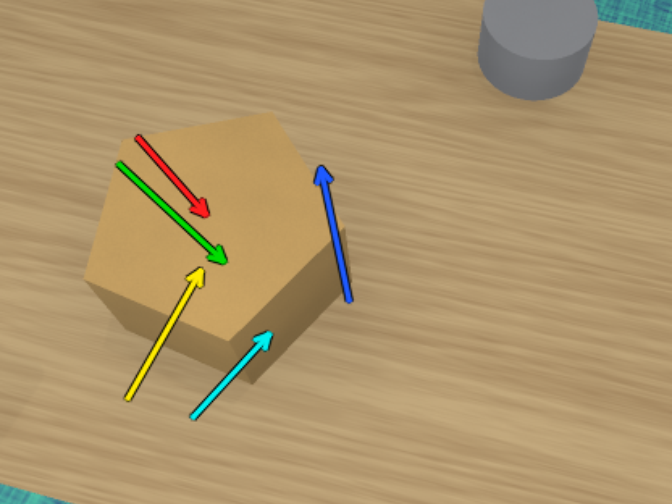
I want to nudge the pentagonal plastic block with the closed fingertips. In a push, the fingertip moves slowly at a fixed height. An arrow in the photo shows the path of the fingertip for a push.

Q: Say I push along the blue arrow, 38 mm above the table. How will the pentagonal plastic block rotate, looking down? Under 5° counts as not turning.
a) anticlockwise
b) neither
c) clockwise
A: a
